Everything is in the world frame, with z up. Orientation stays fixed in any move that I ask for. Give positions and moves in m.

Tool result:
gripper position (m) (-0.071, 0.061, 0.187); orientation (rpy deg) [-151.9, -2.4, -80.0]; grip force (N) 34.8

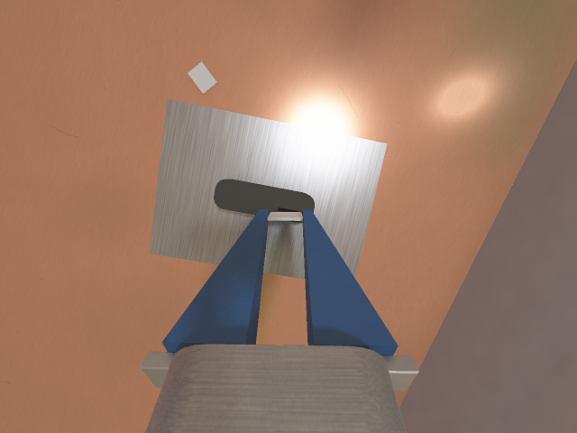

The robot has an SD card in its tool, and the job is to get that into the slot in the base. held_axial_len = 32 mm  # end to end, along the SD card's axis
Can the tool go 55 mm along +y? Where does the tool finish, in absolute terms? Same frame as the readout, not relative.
(-0.071, 0.116, 0.187)
